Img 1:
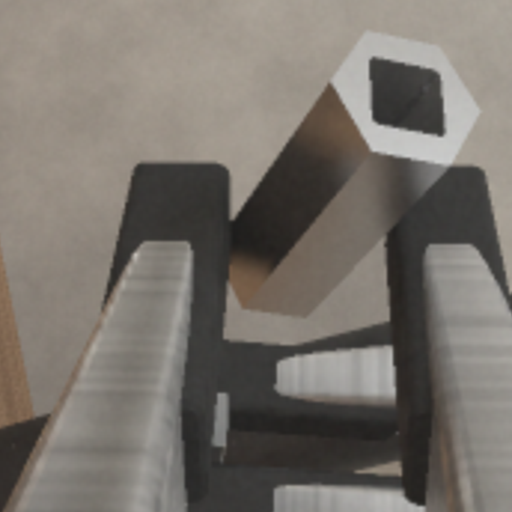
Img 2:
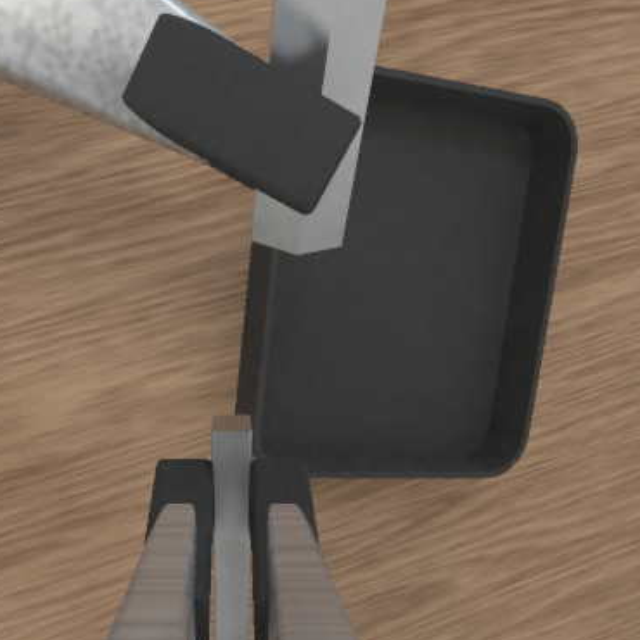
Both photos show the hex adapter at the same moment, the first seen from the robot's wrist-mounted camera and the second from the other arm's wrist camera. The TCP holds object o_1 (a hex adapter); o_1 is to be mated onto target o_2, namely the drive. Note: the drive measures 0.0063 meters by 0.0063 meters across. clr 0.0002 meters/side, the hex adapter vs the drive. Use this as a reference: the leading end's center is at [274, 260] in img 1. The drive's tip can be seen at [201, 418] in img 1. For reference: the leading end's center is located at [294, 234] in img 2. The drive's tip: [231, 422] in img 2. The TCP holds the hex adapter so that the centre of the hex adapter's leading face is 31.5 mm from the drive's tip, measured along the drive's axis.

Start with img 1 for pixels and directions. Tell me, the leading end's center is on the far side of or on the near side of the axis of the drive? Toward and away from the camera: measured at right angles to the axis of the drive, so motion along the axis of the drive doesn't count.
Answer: Far side

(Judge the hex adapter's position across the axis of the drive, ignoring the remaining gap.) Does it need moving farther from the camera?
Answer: No.

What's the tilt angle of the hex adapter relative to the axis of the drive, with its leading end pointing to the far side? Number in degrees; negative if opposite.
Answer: -6

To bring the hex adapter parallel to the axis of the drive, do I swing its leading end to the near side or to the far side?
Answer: Far side

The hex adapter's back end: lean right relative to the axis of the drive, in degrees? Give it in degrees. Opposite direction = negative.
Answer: +14

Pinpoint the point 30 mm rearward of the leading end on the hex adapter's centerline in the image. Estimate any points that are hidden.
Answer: [389, 118]

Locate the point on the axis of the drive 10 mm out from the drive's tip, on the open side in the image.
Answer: [203, 396]

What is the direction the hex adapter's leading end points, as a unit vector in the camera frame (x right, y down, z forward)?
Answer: [-0.35, 0.57, 0.74]

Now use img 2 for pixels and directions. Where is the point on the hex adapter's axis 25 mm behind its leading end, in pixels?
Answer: [322, 35]

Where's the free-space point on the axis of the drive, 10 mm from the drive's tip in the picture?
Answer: [231, 365]

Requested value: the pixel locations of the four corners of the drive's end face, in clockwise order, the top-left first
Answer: [212, 414], [250, 414], [251, 431], [211, 431]

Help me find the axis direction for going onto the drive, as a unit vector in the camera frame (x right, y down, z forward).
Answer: [0.00, 0.93, 0.36]

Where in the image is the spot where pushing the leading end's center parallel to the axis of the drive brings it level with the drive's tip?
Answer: [287, 439]

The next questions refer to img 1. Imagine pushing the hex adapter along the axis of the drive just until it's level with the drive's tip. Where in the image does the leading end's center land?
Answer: [255, 350]

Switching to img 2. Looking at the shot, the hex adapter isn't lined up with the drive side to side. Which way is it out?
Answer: Right

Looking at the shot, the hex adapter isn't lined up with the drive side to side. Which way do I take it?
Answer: Left
